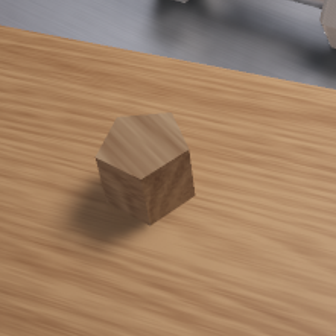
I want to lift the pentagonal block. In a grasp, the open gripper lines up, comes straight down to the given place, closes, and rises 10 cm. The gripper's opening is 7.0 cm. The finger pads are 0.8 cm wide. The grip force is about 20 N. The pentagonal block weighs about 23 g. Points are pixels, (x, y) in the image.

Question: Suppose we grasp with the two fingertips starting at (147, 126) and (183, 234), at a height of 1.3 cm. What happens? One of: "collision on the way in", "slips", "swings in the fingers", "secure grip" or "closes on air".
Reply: secure grip
